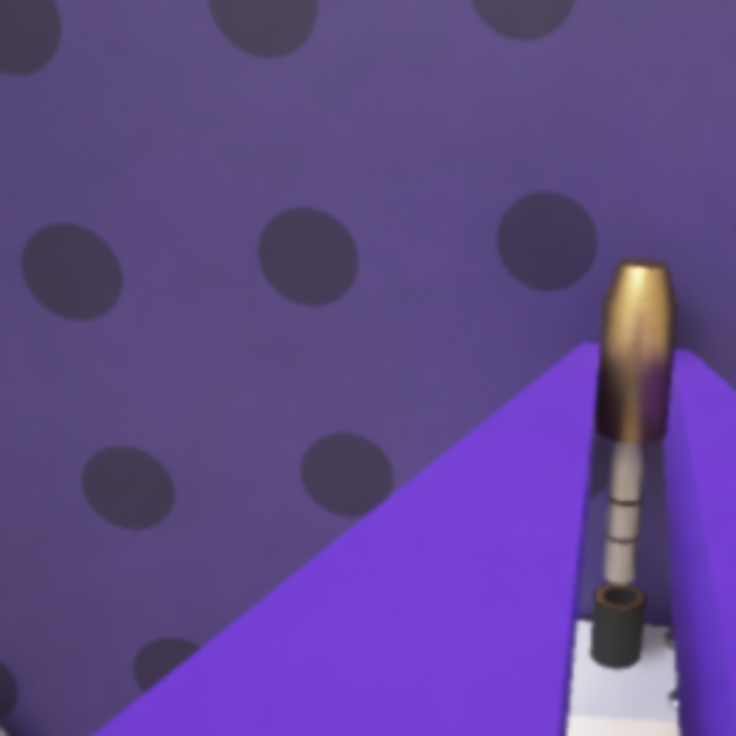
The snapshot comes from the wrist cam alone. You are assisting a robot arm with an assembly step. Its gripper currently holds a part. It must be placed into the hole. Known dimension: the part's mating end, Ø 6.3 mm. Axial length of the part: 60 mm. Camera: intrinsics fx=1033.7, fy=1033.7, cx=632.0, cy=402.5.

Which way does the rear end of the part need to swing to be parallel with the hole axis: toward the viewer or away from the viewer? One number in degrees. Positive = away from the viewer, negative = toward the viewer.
0.0
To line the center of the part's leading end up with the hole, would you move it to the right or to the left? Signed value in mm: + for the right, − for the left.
0
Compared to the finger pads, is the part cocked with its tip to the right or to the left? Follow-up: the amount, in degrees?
0.0°
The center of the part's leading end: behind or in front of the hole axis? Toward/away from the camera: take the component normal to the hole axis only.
in front
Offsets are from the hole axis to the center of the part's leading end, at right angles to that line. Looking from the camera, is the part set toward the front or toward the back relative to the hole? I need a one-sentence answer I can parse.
It is set toward the front.
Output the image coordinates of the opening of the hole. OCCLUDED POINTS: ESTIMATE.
[619, 596]
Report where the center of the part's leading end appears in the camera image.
[618, 578]
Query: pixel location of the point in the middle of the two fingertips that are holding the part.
[632, 392]
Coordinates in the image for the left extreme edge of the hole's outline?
[602, 594]
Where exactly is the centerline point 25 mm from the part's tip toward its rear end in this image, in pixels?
[628, 455]
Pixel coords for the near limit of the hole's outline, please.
[619, 605]
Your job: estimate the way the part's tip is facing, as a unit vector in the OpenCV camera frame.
[-0.07, 0.93, 0.35]
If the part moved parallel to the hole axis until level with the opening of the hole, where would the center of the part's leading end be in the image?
[617, 603]
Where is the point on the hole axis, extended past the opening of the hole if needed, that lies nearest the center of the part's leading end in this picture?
[621, 572]
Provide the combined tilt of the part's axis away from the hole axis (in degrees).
0.0°
